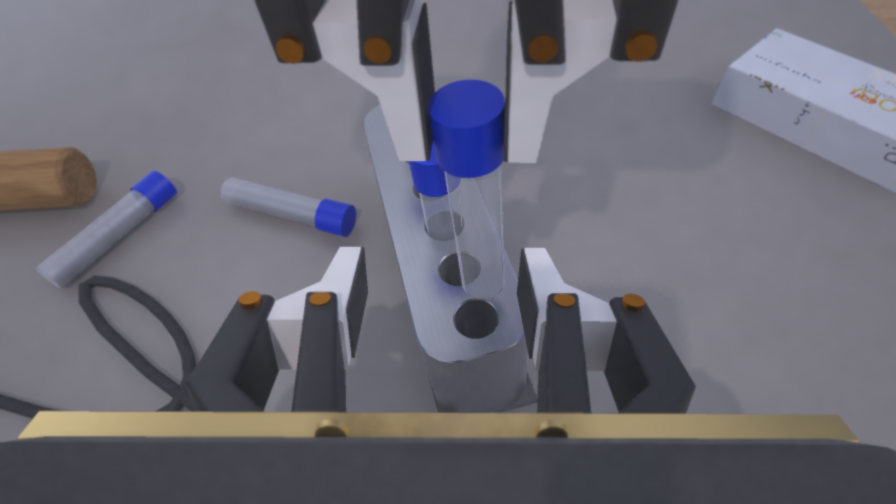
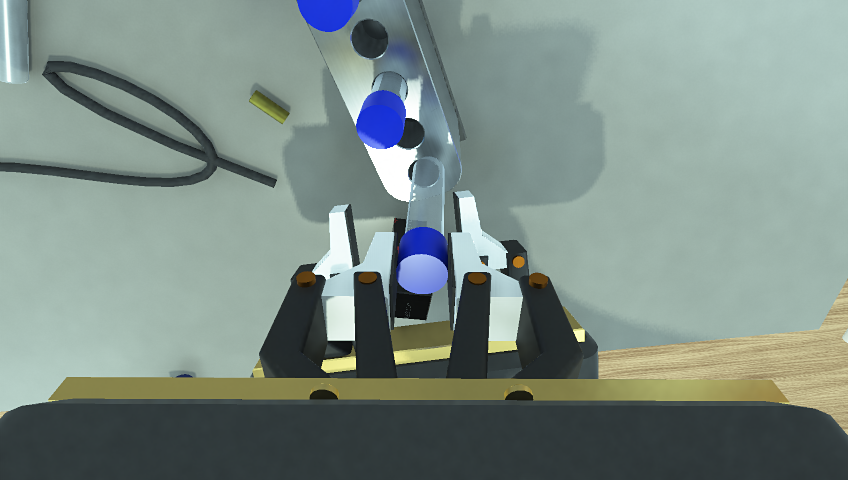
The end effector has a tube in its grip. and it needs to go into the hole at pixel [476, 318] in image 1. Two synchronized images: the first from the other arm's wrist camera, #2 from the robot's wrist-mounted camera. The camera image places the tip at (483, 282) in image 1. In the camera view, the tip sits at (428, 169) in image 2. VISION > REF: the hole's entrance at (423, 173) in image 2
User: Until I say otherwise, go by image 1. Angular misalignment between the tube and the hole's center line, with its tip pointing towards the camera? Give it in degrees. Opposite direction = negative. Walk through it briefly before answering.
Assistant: Tip at (483, 282)
50 mm back along its center line: (471, 158)
If it were straight, that would be at (474, 159)
The difference has a component of 1.7 px away from the camera
At about 3.2 px/mm, that's 1.7 / 3.2 = 0.5 mm
Its tail end leans asin(0.5 / 50) = 1° that way, so its tip points towards the camera
Answer: 1
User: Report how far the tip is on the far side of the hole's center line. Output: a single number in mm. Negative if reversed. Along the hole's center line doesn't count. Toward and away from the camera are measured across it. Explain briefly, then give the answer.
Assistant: Image 1: tip at (483, 282), hole at (476, 318)
Image 2: tip at (428, 169), hole at (423, 173)
Let g be the gap along the axis, d the offset away from image 1's camera, and s the offset to the right in image 1
s ≈ 3.1 mm
In image 1 it looks 10.0 mm out along the axis: 0.48 g + 0.88 d - 0.02 s = 10.0
In image 2 it looks -1.8 mm out along the axis: 0.48 g - 0.86 d - 0.16 s = -1.8
Solving: g = 9.0 mm, d = 6.5 mm
Answer: 6.5
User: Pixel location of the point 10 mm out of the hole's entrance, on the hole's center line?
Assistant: (474, 301)
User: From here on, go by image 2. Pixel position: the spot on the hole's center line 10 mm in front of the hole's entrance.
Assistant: (423, 185)
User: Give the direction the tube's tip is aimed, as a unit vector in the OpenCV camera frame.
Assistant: [0.03, -0.58, 0.81]
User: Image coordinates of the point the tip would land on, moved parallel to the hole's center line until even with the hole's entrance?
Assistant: (429, 159)
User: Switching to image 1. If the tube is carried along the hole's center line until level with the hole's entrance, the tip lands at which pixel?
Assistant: (484, 298)
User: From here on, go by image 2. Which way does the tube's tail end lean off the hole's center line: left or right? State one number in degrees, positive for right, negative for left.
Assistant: -1
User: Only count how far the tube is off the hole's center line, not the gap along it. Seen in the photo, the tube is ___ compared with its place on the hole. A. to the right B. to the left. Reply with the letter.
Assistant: A
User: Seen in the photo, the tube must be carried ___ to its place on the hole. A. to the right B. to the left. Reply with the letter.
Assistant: B
